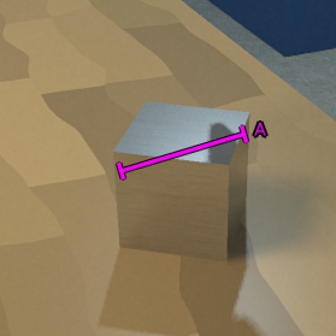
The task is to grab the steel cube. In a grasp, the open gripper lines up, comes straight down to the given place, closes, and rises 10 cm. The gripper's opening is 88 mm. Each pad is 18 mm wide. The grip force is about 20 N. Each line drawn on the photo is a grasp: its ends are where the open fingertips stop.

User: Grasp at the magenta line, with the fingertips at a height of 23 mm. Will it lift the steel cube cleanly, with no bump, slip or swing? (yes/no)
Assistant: no
